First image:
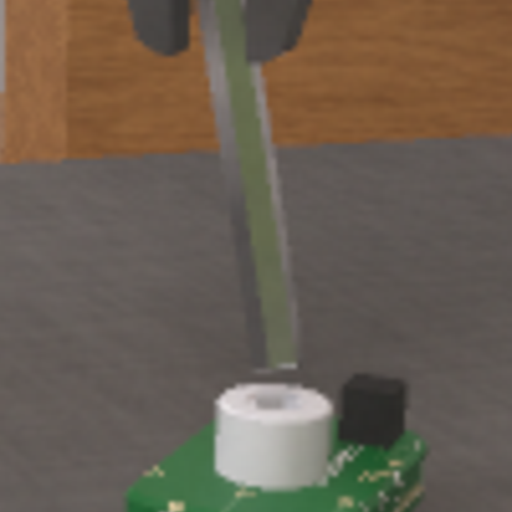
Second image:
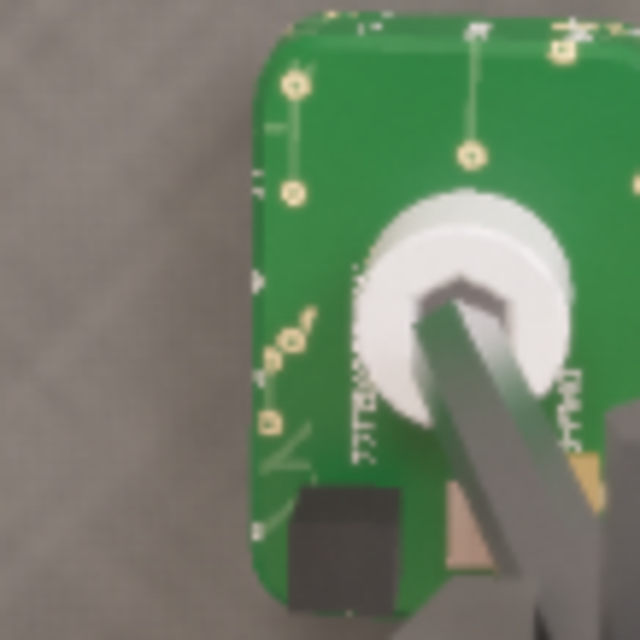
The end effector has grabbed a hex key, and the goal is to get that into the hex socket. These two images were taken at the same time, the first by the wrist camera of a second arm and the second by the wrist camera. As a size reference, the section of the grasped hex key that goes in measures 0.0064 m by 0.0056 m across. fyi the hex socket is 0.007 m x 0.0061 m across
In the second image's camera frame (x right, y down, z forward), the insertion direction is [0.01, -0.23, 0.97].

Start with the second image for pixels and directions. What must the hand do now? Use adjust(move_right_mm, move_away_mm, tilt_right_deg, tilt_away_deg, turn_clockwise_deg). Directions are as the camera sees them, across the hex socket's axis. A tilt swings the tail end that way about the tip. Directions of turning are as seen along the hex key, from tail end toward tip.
adjust(0.4, 0.5, -15, -3, 1)
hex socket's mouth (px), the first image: (275,400)
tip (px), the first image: (278,367)
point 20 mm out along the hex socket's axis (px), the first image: (285,240)
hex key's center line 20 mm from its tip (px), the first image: (255,202)
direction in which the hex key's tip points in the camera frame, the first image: [0.16, 0.98, 0.09]
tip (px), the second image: (452,343)
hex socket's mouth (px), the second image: (460,330)
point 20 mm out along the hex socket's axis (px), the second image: (442,432)
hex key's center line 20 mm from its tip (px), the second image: (515,477)
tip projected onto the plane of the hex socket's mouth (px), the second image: (456,322)
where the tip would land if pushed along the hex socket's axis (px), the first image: (276,402)
